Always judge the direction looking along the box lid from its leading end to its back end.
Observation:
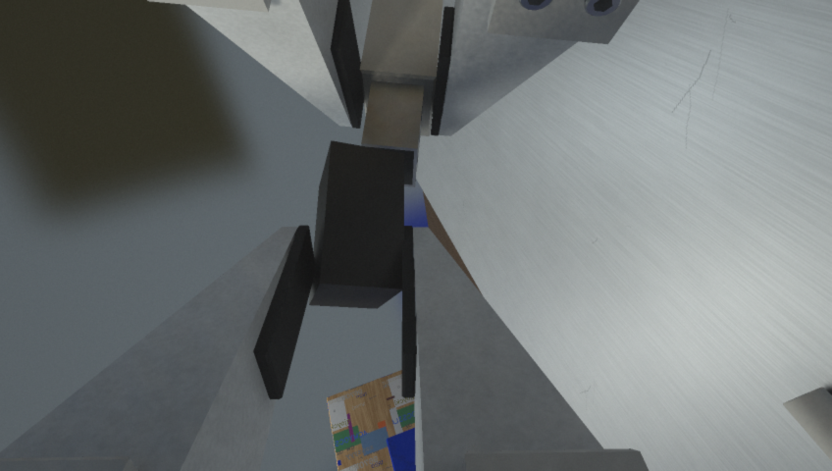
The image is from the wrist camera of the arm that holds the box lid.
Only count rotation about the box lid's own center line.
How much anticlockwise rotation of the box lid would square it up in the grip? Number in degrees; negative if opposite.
-17
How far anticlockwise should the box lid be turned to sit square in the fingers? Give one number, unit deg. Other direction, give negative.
-17
